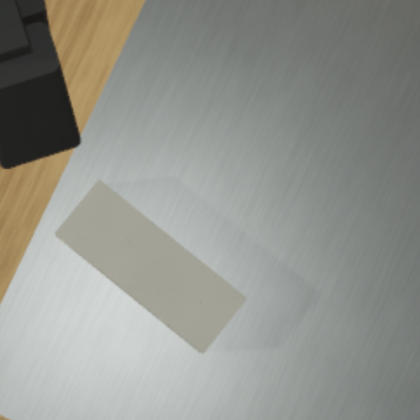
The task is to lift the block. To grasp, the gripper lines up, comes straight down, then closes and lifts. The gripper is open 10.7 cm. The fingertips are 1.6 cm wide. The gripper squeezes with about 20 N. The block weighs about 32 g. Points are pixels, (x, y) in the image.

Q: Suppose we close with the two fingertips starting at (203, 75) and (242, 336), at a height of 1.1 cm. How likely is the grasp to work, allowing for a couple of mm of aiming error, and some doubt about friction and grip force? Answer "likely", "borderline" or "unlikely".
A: unlikely
